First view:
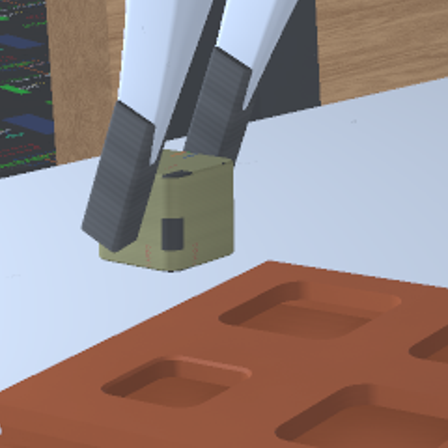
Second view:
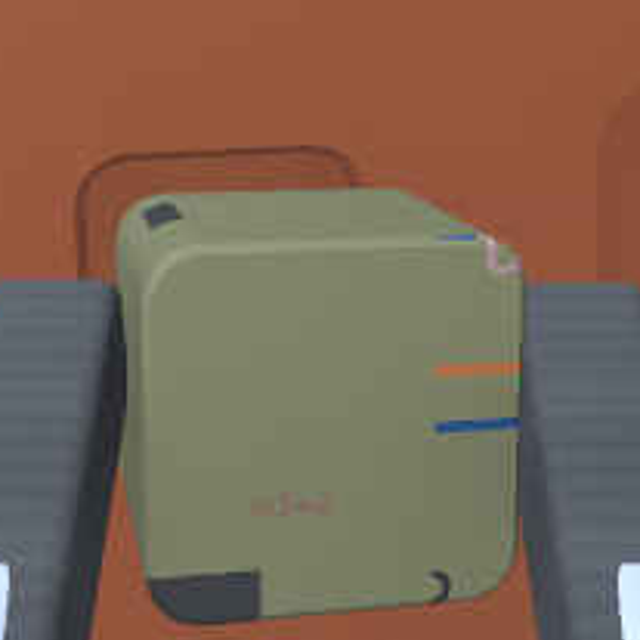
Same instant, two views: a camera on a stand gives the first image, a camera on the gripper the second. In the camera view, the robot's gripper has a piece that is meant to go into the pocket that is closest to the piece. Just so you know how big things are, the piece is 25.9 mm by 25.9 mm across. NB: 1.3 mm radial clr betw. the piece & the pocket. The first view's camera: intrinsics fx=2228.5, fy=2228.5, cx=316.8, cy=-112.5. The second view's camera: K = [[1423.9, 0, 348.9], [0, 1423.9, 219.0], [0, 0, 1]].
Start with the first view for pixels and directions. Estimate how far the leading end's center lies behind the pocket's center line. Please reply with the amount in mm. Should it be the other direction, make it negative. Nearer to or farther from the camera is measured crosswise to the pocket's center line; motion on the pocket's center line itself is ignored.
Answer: 3

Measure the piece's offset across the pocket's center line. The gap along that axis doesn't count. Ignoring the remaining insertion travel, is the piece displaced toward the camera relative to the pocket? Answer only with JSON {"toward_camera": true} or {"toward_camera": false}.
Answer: {"toward_camera": false}

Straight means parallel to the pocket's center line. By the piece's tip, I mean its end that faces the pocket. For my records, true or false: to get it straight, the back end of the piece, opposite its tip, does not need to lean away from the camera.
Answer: True

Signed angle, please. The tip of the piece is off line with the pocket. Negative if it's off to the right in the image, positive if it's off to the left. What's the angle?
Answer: 3°

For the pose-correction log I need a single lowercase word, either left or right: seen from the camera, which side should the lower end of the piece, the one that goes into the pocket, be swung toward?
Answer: right

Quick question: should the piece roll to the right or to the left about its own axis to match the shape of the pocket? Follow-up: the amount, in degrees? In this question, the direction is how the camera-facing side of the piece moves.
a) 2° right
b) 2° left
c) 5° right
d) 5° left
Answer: a

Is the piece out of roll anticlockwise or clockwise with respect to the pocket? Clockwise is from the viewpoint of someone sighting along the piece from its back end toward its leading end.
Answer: Clockwise

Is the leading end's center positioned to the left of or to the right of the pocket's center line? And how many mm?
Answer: Left, 1 mm

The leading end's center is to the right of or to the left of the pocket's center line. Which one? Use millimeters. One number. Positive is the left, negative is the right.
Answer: 1
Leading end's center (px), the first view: (166, 255)
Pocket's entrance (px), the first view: (176, 380)
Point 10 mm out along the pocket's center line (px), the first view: (174, 342)
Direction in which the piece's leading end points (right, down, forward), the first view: [0.00, 1.00, 0.08]
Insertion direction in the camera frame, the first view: [0.05, 0.99, 0.14]
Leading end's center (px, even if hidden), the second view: (276, 345)
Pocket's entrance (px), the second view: (226, 294)
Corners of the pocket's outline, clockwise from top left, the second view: (79, 164), (358, 151), (365, 415), (95, 436)
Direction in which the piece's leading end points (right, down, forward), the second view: [-0.23, -0.16, 0.96]
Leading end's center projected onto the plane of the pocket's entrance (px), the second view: (243, 272)
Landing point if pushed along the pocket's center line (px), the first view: (174, 377)
